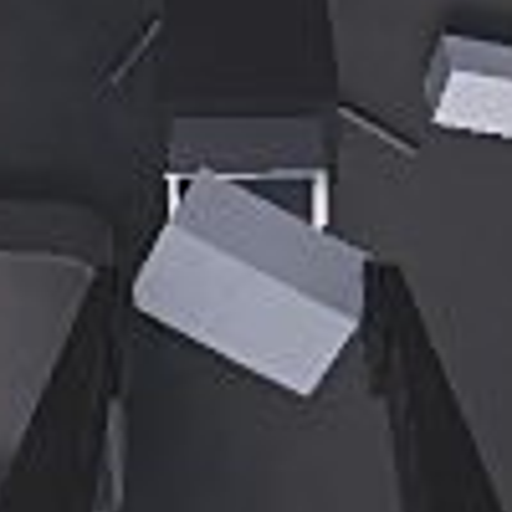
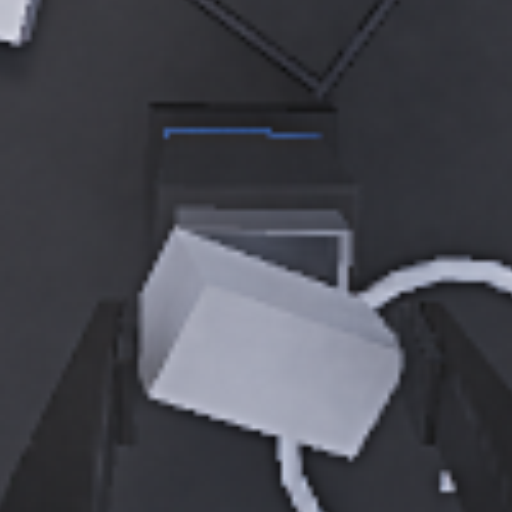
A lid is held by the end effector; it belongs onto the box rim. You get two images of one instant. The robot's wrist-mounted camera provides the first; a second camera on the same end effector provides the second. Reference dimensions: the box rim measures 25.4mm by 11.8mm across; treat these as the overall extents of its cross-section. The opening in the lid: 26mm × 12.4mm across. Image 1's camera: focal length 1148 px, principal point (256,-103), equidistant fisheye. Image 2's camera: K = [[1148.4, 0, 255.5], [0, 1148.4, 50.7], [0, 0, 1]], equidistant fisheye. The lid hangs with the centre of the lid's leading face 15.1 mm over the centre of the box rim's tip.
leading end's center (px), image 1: (266,250)
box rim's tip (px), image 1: (246,201)
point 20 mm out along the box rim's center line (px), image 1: (247,284)
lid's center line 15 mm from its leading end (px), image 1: (243,303)
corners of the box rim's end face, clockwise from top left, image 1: (167,172), (325,172), (323,227), (170,228)
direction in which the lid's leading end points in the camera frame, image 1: [0.23, -0.23, 0.95]
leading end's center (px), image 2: (245,314)
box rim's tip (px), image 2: (262,268)
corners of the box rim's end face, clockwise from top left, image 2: (175,228), (350,230), (347,308), (174,306)
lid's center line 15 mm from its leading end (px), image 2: (278,367)
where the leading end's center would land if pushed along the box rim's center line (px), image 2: (241,285)
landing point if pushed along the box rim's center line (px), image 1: (265,189)
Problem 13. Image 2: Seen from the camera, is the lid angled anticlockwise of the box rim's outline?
No
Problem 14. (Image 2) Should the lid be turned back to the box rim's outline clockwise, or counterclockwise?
counterclockwise
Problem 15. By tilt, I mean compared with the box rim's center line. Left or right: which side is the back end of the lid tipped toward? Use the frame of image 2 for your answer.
Right
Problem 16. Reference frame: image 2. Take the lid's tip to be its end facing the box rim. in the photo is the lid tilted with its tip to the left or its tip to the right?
left
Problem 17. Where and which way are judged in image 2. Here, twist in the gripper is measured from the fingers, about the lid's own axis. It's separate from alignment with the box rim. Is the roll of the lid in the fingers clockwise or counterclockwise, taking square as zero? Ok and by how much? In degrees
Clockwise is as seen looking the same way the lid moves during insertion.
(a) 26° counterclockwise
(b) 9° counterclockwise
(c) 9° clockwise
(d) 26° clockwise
d
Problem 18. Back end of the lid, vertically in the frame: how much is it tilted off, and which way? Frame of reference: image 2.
10°, down
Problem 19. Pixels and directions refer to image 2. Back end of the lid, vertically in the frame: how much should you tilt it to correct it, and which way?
10°, up
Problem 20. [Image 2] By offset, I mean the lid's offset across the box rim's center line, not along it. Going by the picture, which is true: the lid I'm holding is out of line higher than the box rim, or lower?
lower
